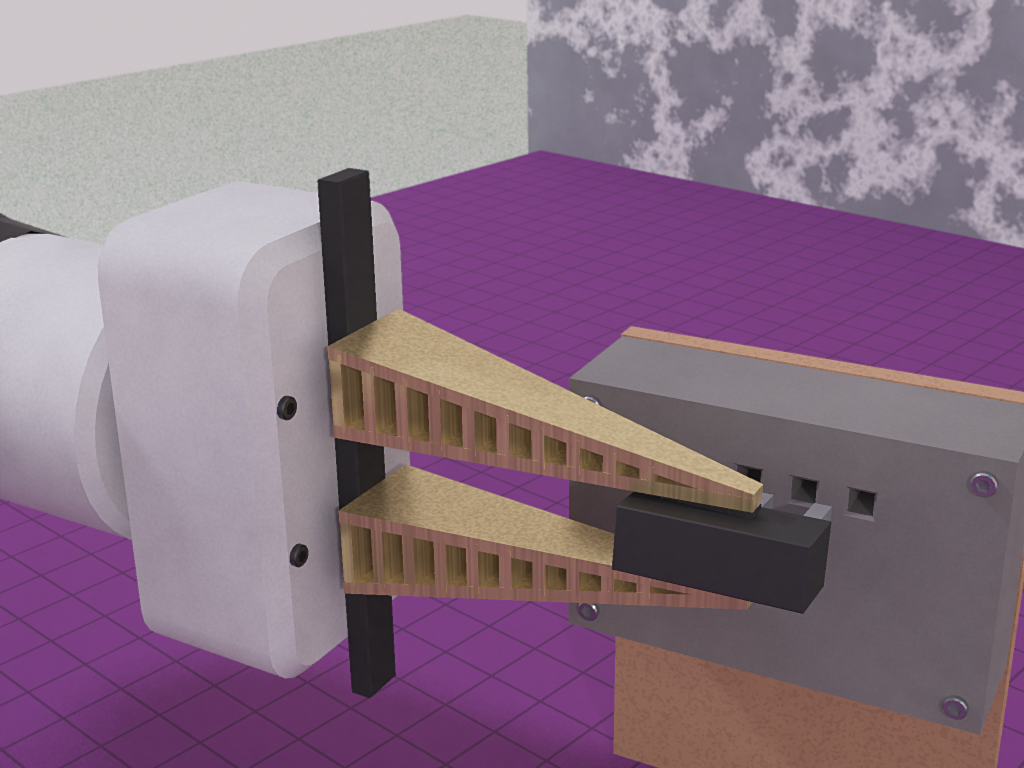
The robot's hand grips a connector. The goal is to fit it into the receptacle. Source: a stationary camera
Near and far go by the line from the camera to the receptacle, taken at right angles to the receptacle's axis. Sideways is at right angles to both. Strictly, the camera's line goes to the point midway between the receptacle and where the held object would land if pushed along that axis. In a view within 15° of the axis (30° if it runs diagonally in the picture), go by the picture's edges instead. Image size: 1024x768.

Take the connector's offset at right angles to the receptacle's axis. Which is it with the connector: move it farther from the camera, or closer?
Move it closer to the camera, 3 mm.

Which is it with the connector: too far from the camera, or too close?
Too far from the camera, 3 mm.

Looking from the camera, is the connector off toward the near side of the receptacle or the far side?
Far side

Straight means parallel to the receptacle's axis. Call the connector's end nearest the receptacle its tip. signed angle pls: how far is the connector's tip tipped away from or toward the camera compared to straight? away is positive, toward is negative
+8.3°

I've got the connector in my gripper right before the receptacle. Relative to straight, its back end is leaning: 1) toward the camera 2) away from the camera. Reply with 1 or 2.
1

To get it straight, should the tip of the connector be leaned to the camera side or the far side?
Lean it 8.3° to the camera side.

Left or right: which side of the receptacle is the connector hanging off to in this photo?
left

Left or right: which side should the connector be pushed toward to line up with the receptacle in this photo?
right
